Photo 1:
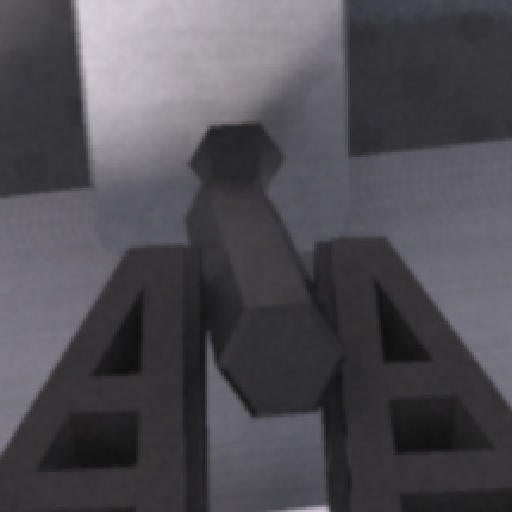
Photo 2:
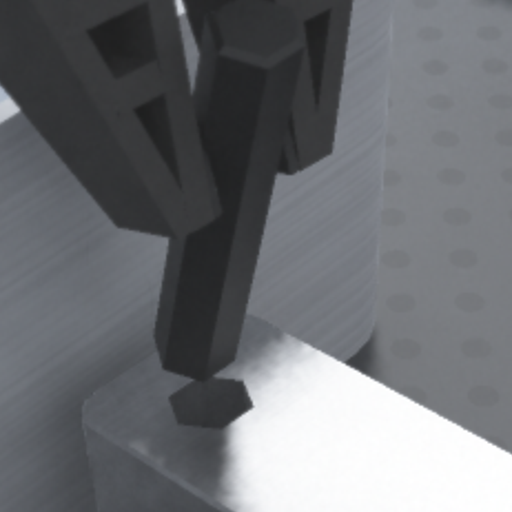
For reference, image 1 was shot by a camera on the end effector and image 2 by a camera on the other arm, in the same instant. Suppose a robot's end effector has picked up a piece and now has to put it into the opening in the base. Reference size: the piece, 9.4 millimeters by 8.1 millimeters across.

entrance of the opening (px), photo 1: (236, 160)
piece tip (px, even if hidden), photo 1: (230, 214)
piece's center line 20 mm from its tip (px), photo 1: (247, 261)
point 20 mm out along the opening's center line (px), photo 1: (247, 272)
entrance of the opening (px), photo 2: (210, 402)
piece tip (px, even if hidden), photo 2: (193, 351)
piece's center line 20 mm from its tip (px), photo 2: (215, 236)
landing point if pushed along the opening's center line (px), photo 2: (197, 386)
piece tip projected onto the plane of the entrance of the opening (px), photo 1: (228, 188)
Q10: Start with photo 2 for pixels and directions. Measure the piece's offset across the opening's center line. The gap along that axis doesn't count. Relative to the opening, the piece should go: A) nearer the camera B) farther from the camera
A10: A
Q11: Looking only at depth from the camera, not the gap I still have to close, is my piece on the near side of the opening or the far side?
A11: It's on the far side.
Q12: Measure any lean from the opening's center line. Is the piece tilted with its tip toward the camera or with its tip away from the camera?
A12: It's tilted 17° with its tip away from the camera.
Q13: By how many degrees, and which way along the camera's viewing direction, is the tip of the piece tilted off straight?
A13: 17° away from the camera
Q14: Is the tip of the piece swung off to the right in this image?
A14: No.
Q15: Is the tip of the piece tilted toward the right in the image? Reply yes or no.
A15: no
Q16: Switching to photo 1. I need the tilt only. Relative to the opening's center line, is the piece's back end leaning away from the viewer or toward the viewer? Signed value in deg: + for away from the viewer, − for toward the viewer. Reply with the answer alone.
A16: -20
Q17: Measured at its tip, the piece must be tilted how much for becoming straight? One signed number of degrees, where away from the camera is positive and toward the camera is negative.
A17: -20°
